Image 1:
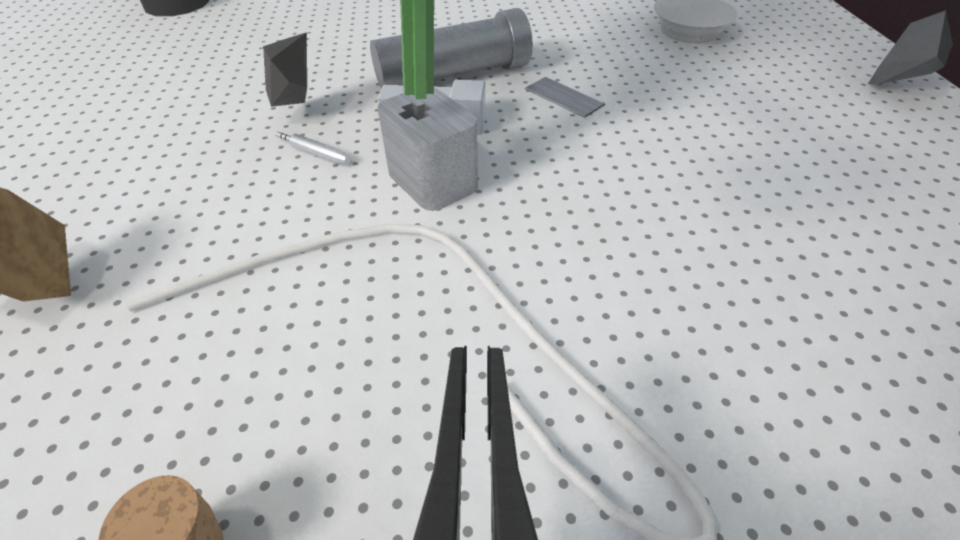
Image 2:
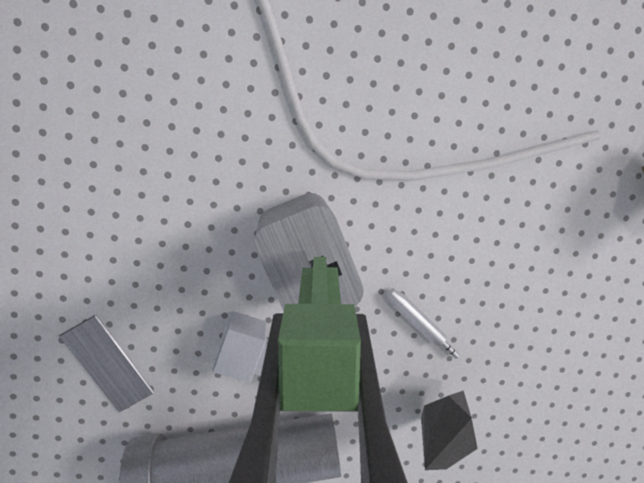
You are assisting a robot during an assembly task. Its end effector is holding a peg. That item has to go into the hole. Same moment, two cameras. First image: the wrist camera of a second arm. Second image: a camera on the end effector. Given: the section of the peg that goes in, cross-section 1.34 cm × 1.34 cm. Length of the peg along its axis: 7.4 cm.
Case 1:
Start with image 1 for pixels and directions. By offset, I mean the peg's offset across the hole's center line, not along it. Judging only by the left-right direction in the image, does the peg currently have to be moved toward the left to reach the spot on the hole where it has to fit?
Yes

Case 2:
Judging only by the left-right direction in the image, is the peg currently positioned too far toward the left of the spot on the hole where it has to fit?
No

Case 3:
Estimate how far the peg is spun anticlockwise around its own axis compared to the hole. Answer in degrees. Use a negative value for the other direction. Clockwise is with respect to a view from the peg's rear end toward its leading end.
-22

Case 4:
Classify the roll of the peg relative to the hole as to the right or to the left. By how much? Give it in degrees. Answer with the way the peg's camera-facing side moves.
22 degrees left

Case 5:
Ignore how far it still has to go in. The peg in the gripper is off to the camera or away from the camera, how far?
To the camera, 4.1 mm.

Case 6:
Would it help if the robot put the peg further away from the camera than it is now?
Yes

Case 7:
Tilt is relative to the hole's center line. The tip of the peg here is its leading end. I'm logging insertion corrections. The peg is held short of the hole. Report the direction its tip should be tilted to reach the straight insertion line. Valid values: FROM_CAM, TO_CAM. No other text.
FROM_CAM

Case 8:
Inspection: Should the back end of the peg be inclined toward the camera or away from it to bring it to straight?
The back end should be inclined 2° toward the camera.

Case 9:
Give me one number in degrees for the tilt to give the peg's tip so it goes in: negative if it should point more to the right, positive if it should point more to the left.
-5°

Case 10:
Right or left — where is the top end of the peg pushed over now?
It is pushed over to the right.
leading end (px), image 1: (418,92)
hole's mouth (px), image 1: (414,111)
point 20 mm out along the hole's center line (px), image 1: (410,72)
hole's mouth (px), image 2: (322,274)
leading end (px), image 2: (319,273)
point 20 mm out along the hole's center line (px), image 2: (327,291)
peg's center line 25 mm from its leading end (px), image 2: (319,298)
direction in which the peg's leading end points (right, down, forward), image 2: [0.00, -0.26, 0.96]
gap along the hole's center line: 12.2 mm
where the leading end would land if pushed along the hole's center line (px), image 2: (317,264)
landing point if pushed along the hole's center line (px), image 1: (421,115)
